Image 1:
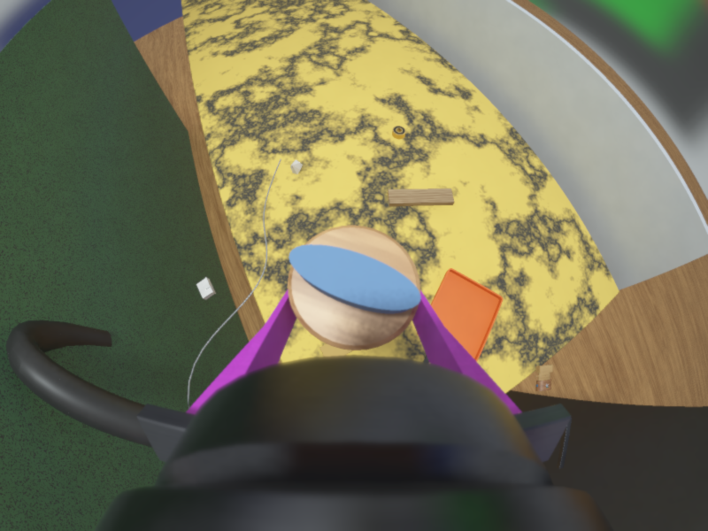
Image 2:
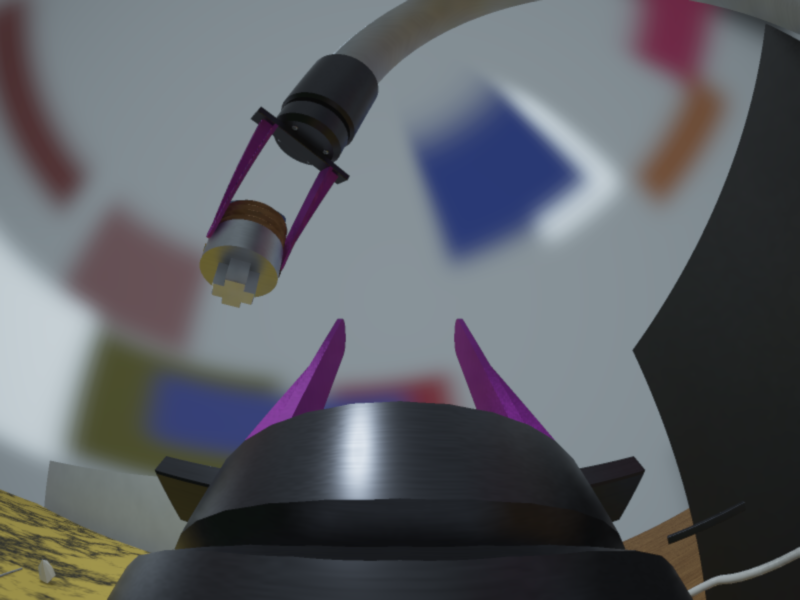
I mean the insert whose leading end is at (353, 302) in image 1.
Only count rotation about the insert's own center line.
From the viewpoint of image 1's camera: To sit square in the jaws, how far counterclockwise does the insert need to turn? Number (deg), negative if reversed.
20.2

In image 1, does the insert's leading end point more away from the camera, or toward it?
Away

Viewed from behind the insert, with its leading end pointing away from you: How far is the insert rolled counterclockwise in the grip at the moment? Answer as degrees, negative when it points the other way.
-20.2

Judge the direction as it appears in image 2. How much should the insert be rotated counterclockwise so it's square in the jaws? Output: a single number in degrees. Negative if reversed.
-20.2
